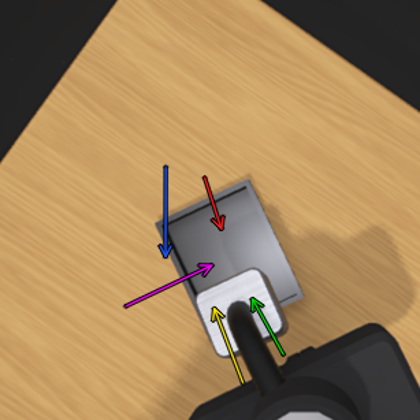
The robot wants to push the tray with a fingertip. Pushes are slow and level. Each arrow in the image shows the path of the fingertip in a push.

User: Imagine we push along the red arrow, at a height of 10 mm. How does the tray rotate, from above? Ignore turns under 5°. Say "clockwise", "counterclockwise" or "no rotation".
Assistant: no rotation
